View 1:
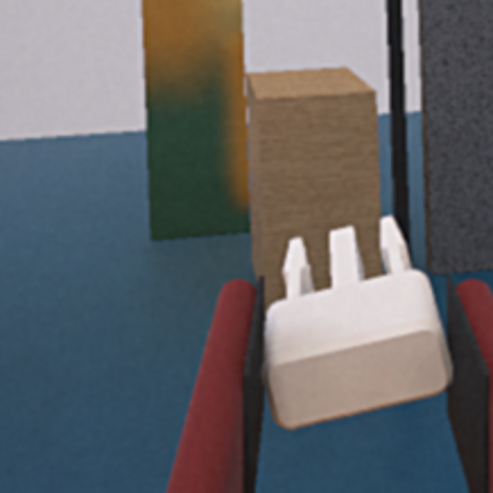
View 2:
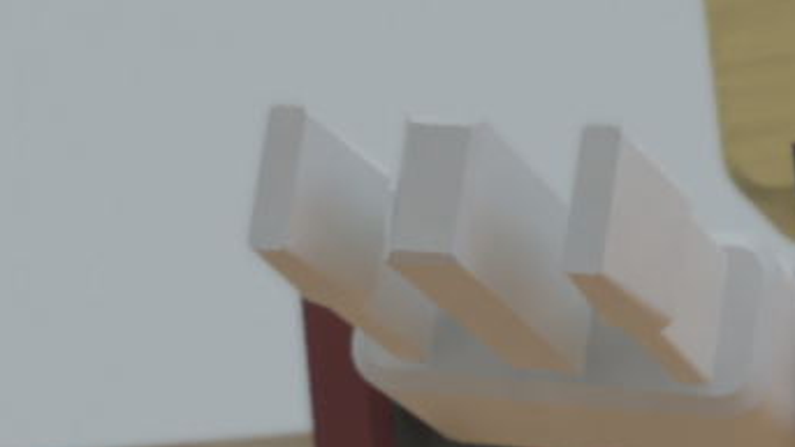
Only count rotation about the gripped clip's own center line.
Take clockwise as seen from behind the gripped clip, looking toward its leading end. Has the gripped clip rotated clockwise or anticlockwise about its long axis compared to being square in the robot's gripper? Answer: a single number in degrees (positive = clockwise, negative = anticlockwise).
-13.7

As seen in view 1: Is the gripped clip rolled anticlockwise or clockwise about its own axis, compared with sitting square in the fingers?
Anticlockwise

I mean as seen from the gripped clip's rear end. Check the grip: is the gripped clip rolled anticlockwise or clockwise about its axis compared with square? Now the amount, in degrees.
13.7 deg anticlockwise

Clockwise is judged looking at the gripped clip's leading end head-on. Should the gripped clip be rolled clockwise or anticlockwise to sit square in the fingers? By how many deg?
13.7 deg anticlockwise
